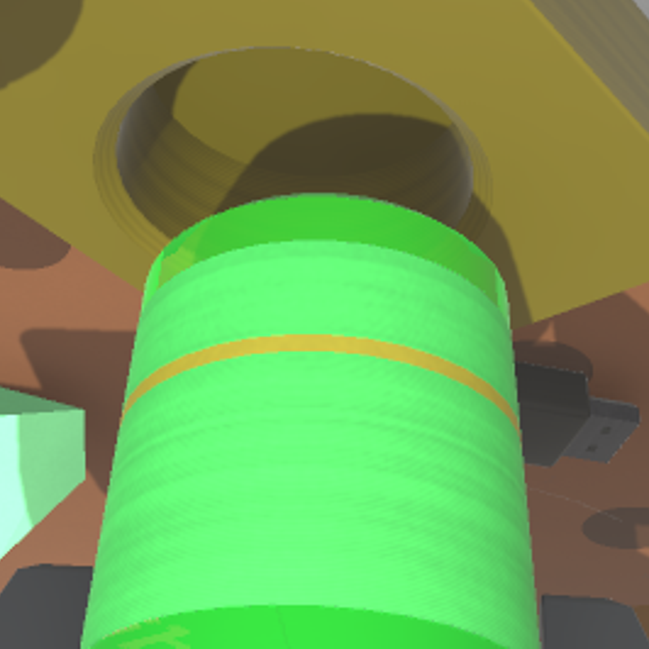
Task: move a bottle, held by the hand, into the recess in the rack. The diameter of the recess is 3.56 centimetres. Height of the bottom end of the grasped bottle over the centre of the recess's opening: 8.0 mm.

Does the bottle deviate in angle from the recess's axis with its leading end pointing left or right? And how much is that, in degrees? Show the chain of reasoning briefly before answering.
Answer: Leading end at (326,291)
30 mm back along its center line: (312,620)
If it were straight, that would be at (297,618)
The difference has a component of 15.8 px right
At about 12.92 px/mm, that's 15.8 / 12.92 = 1.2 mm
Its rear end leans asin(1.2 / 30) = 2° that way, so its leading end points left
Answer: 2° left
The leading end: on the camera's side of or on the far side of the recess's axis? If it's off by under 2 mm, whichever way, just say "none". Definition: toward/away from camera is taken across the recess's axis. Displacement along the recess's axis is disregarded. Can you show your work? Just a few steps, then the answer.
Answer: Leading end at (326,291), recess at (291,191)
Gap along the axis ≈ 8.0 mm
Pushed straight in, it lands at (332,225)
Its miss has a component of 29.6 px away from the camera
Scale that way ≈ 6.23 px/mm
Offset = 29.6 / 6.23 = 4.8 mm
Answer: Far side
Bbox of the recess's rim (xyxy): [112, 62, 473, 295]
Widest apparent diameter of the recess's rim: 363 px
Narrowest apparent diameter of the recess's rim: 229 px
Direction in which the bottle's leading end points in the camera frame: [0.03, -0.70, 0.71]
